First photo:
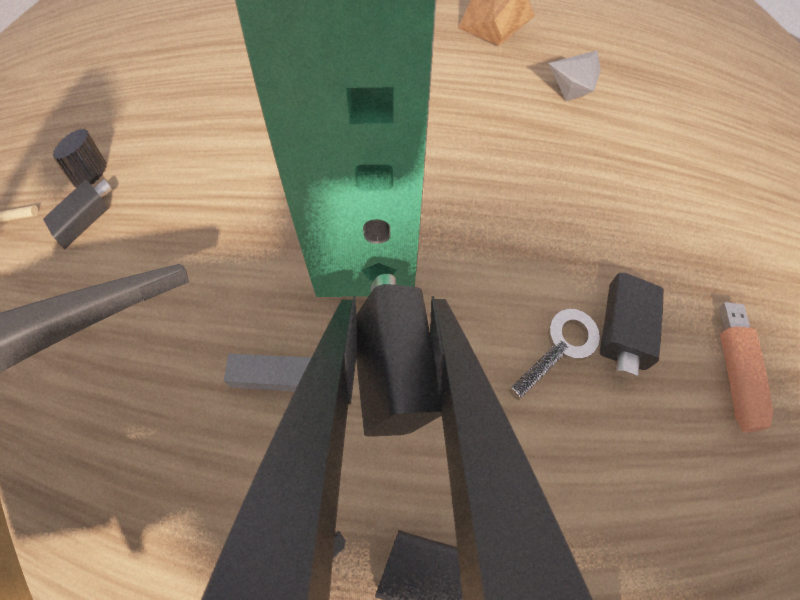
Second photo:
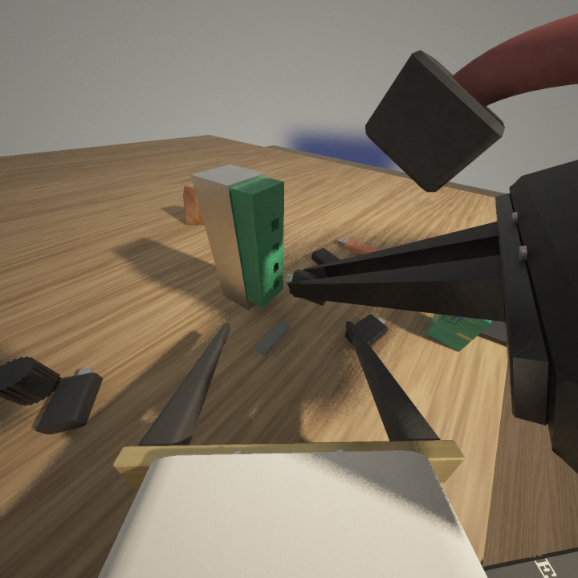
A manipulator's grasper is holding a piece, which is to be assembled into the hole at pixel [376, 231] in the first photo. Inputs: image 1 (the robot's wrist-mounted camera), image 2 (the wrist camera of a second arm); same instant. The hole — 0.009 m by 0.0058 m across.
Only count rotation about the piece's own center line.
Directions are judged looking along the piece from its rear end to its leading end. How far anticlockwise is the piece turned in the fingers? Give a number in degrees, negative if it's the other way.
-22.6
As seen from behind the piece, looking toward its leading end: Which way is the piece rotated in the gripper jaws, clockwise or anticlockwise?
Clockwise
